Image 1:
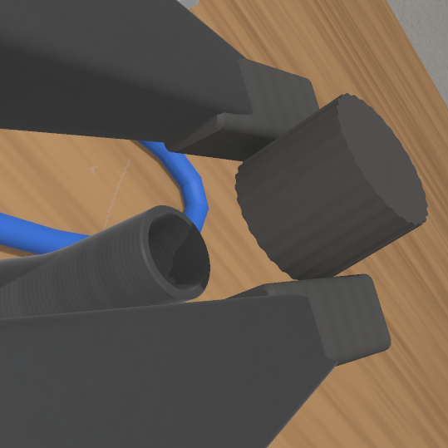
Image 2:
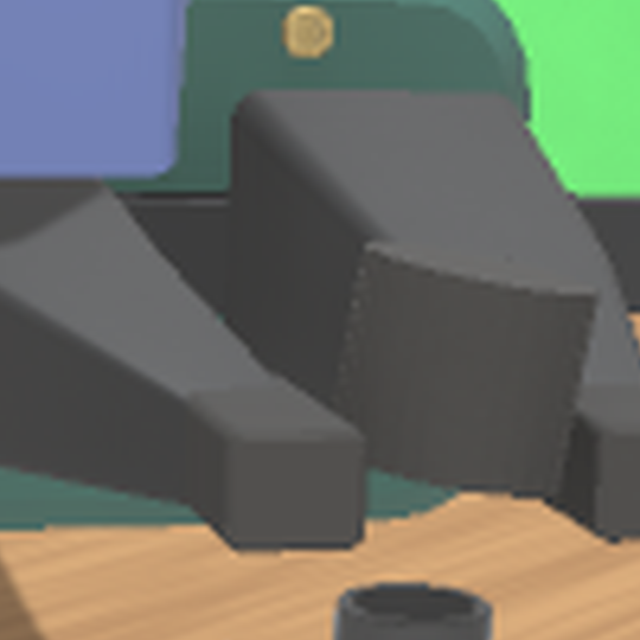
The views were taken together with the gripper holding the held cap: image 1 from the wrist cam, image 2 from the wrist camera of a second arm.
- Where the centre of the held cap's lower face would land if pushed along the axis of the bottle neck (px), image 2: (433, 623)

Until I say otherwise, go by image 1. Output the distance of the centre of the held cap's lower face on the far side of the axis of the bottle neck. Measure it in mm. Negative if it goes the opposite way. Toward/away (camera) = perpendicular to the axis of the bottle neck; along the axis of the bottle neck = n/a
4.9

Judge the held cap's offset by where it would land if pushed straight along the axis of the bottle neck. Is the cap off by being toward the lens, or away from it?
Away from the lens, 4.9 mm.
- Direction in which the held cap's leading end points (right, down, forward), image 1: [-0.81, 0.48, 0.34]

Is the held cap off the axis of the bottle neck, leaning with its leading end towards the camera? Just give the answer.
Yes

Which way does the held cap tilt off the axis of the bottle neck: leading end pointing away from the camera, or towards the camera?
Towards
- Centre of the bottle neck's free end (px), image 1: (178, 251)
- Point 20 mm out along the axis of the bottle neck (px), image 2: (429, 298)
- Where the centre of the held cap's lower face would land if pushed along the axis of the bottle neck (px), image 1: (209, 252)
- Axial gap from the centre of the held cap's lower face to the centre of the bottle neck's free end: 10.2 mm
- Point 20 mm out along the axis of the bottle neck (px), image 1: (341, 182)
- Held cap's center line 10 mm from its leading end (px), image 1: (361, 173)

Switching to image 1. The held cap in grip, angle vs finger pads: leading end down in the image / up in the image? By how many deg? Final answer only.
Down, 9°
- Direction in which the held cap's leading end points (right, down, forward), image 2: [-0.20, 0.97, 0.11]

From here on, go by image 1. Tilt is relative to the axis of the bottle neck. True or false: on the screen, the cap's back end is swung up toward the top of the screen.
True

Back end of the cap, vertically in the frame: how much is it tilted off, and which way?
9°, up
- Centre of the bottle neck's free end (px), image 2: (414, 602)
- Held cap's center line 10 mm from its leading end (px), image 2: (473, 311)
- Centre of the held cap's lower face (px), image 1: (285, 221)

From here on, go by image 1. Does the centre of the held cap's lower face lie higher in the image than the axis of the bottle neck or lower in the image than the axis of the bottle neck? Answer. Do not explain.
Lower

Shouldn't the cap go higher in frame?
Yes
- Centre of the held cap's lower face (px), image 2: (441, 466)
